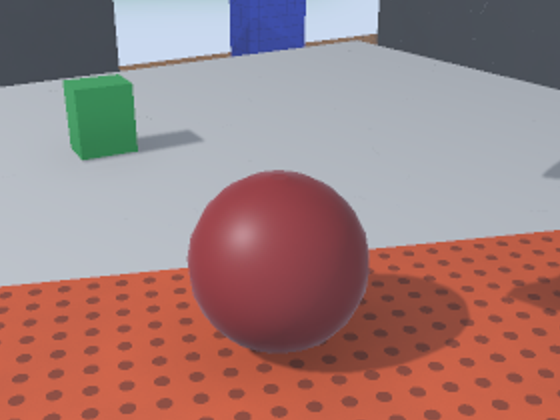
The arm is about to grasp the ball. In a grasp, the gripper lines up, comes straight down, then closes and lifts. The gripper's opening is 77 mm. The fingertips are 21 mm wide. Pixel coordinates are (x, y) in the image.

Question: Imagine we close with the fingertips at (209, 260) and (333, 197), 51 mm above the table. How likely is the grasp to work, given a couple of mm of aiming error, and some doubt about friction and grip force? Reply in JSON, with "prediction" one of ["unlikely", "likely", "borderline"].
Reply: {"prediction": "borderline"}
